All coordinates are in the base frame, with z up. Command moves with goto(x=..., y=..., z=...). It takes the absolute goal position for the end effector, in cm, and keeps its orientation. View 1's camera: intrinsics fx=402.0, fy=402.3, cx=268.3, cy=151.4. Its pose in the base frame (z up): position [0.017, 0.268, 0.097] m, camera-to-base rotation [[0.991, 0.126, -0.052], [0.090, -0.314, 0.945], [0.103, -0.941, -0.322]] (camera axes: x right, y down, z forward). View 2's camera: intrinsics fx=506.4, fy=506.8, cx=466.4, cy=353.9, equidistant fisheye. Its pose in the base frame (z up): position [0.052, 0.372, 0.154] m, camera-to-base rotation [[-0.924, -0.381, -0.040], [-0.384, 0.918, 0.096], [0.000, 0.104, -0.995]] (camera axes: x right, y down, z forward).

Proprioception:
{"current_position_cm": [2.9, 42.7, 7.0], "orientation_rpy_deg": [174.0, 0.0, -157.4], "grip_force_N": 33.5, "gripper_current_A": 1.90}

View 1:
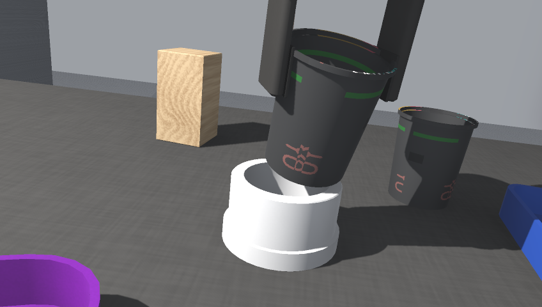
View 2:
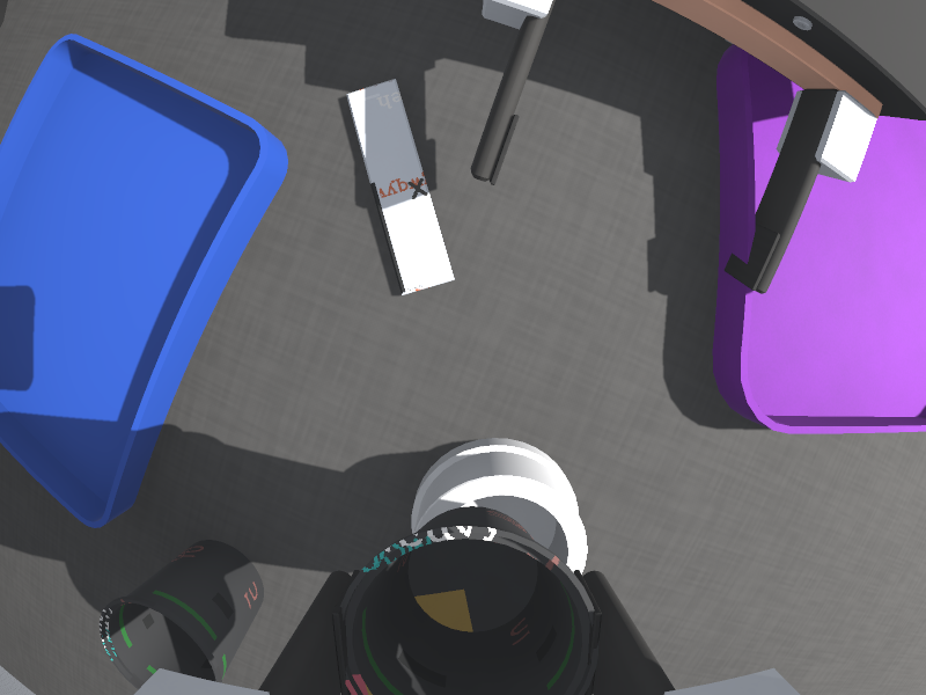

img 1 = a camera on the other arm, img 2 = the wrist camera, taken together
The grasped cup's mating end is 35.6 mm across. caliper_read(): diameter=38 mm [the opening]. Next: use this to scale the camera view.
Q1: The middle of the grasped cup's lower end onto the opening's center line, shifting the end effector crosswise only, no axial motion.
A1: goto(x=2.2, y=42.4, z=7.0)
